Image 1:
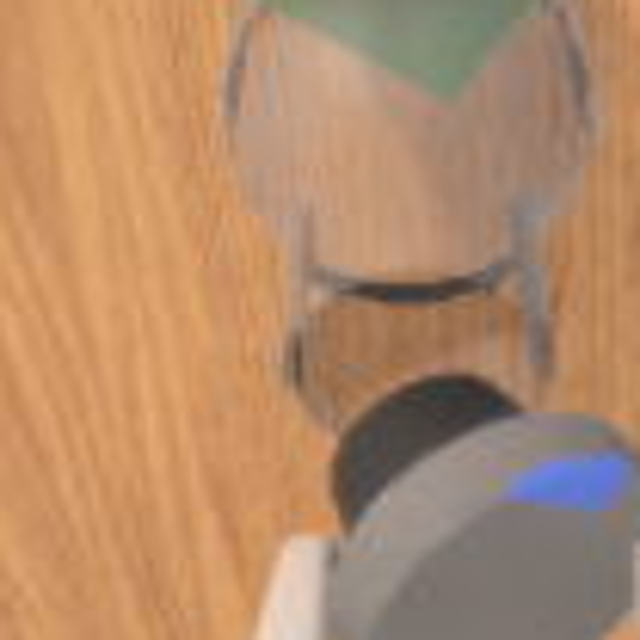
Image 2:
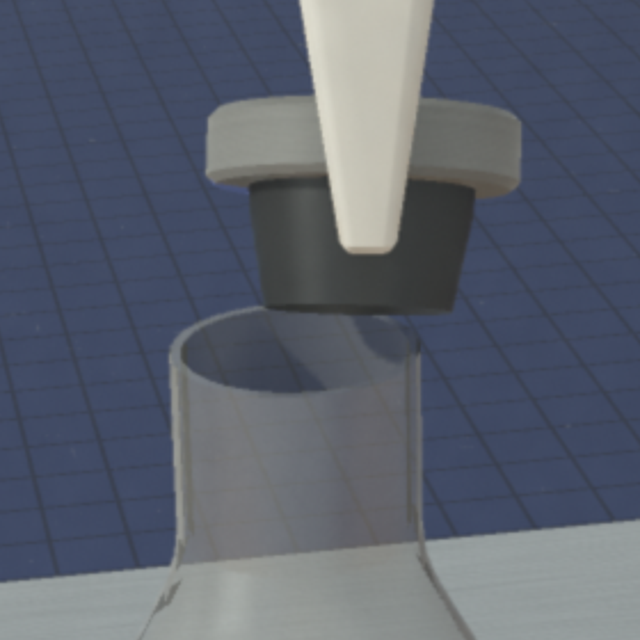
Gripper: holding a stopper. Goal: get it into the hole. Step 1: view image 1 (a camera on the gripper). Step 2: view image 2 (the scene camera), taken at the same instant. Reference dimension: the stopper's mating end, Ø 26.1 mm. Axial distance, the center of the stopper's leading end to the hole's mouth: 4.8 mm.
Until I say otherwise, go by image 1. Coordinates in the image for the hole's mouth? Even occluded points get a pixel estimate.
(417, 370)
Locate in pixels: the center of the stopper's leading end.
(420, 451)
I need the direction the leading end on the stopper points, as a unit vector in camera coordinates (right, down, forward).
[-0.47, -0.68, 0.57]
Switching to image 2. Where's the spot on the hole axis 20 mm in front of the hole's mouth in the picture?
(290, 188)
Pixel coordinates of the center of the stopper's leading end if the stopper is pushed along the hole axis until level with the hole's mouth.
(358, 347)
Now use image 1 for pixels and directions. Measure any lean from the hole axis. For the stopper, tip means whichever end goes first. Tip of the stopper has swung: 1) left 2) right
1
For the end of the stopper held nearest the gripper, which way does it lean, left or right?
right
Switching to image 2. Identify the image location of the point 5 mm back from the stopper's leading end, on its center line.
(359, 267)
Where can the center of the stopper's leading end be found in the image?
(358, 310)
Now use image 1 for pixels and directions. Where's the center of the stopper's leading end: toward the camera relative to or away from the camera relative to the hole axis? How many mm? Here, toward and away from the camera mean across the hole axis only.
away, 7.5 mm
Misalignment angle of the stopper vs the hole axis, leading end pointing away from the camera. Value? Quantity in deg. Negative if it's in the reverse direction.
-2
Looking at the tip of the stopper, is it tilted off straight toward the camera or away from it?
Toward
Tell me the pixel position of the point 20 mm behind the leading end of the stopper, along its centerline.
(508, 580)
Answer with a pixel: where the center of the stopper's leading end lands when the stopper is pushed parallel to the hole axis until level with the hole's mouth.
(419, 420)
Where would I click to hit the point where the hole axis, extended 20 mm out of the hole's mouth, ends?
(423, 507)
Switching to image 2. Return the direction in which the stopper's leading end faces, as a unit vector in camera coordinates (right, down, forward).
[-0.03, 1.00, -0.02]
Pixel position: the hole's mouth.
(294, 348)
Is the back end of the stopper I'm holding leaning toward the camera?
No.
